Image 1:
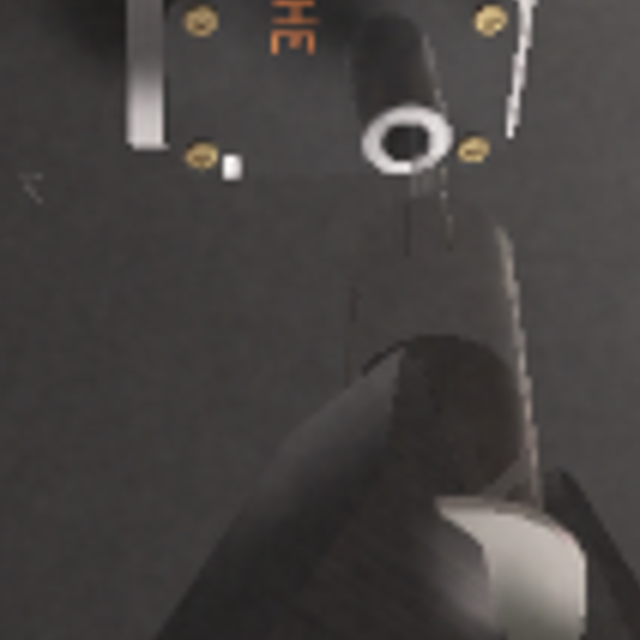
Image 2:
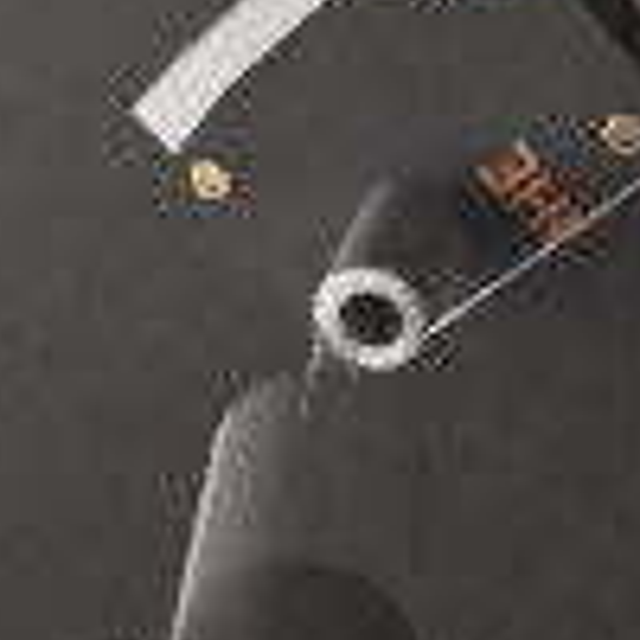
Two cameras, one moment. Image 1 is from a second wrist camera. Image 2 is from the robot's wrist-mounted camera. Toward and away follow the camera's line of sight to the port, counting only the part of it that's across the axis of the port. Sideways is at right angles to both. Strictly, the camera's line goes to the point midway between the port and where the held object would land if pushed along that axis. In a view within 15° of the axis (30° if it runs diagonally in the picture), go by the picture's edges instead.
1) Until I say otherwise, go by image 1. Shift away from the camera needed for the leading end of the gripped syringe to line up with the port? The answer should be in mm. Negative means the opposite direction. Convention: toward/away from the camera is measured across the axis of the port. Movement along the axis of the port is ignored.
-1.9
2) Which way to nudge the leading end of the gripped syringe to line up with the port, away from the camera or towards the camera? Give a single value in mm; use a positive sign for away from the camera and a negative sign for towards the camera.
-1.9
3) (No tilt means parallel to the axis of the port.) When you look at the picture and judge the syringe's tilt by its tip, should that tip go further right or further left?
The tip should go further left.
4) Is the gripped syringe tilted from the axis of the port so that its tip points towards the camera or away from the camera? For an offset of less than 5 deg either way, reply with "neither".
away
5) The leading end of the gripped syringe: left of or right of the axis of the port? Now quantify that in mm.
right, 1.9 mm
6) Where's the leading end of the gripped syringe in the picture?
(426, 165)
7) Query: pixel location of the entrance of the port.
(406, 142)
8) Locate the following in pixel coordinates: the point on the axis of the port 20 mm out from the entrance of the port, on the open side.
(426, 239)
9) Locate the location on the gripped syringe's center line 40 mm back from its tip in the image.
(434, 355)
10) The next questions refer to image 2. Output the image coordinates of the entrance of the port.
(370, 320)
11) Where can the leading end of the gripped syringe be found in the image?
(338, 339)
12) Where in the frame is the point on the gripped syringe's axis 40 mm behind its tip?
(306, 586)
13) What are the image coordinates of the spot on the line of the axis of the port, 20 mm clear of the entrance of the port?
(325, 423)
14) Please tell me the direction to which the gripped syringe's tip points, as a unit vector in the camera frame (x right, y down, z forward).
[0.00, -0.56, 0.83]
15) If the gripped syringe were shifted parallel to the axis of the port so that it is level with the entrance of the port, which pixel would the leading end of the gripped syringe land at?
(345, 322)
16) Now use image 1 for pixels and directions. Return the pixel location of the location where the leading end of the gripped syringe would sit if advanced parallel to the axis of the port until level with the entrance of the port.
(422, 149)
